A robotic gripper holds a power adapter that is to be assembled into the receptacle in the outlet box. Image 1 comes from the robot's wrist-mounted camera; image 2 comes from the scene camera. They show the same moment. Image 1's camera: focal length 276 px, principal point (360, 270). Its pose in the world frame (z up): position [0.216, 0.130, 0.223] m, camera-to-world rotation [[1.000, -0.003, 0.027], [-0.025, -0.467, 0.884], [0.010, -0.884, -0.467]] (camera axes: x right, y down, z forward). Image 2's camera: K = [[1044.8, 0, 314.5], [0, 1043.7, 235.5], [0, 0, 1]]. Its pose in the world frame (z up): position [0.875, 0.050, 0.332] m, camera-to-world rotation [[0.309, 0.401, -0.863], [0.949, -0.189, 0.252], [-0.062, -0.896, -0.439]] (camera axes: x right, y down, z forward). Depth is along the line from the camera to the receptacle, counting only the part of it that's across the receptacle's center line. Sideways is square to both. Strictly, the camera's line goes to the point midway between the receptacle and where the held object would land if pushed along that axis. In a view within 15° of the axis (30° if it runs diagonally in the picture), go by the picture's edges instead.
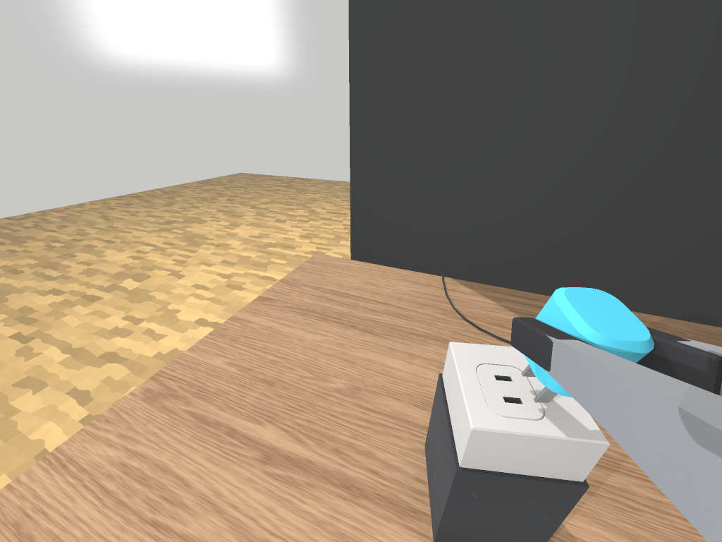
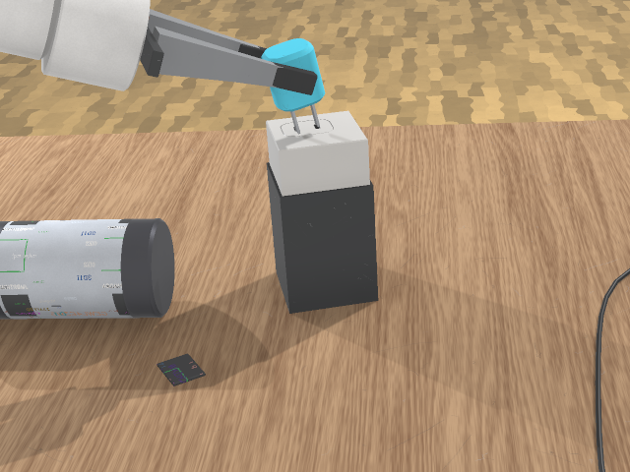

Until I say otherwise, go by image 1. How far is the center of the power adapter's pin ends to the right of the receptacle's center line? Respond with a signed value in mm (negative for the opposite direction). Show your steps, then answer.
Leading end at (533, 388), receptacle at (507, 388)
Gap along the axis ≈ 3.3 mm
Pushed straight in, it lands at (531, 392)
Its miss has a component of 23.8 px to the right
Scale that way ≈ 2.53 px/mm
Offset = 23.8 / 2.53 = 9.4 mm
Answer: 9.4
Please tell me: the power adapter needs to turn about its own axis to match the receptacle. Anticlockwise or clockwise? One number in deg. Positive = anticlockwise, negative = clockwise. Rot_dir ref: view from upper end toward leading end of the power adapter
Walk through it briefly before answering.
Across its leading end, its midline runs from (527, 374) to (541, 403)
Matched to the receptacle, that would run from (528, 374) to (539, 402)
So it's rolled about 6° anticlockwise
Answer: -6
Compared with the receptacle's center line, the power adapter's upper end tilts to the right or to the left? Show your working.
Leading end at (533, 388)
50 mm back along its center line: (598, 318)
If it were straight, that would be at (572, 300)
The difference has a component of 29.7 px to the right
At about 3.42 px/mm, that's 29.7 / 3.42 = 8.7 mm
Its upper end leans asin(8.7 / 50) = 10° that way, so its leading end points to the left
Answer: right
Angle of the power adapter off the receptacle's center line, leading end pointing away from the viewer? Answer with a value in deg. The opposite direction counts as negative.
6
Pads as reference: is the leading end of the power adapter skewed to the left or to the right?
left
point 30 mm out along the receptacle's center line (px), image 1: (525, 341)
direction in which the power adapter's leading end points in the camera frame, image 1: [-0.07, 0.77, 0.63]
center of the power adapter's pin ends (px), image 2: (307, 128)
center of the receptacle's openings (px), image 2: (306, 127)
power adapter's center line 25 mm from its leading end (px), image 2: (297, 92)
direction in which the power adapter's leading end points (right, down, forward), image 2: [0.23, 0.82, 0.53]
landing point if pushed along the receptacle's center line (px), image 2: (308, 133)
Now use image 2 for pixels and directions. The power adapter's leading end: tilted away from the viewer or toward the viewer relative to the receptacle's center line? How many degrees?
away, 6 degrees
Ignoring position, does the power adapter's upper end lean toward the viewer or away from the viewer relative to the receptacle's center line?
toward
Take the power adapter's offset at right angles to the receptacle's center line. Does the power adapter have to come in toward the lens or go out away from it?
out
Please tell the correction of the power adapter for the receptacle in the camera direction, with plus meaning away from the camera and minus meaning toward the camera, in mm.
+10.7 mm
